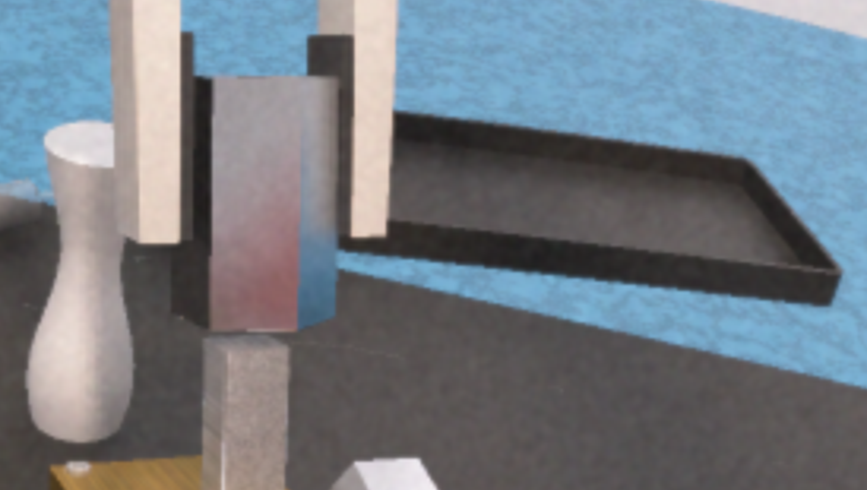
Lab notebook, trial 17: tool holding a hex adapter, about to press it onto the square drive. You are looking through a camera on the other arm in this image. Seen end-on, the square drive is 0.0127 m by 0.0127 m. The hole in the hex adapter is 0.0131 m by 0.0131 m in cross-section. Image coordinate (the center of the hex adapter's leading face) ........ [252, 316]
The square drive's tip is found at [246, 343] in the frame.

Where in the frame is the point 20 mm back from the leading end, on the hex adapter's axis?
[255, 210]

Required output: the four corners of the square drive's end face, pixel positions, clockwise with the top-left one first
[203, 337], [266, 334], [291, 348], [225, 352]

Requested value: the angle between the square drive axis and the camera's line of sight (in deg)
77

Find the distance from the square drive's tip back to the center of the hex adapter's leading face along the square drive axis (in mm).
3.7

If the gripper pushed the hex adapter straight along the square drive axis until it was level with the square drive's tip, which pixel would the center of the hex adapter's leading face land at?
[252, 336]

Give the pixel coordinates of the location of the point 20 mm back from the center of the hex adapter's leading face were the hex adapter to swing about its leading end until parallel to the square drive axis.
[255, 210]

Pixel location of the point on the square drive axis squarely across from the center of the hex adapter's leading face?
[247, 323]

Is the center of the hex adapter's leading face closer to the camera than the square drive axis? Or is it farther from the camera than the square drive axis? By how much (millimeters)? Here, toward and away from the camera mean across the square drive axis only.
Can't tell exactly from this view: somewhere between 2.0 mm farther and 13.0 mm farther. I'd look again from closer, or from another side.

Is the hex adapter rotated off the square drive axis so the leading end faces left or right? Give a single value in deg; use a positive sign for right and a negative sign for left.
0

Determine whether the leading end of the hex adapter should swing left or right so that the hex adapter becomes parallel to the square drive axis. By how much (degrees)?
0 degrees

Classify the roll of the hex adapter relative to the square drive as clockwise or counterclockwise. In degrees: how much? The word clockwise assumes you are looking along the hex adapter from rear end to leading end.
10 degrees counterclockwise
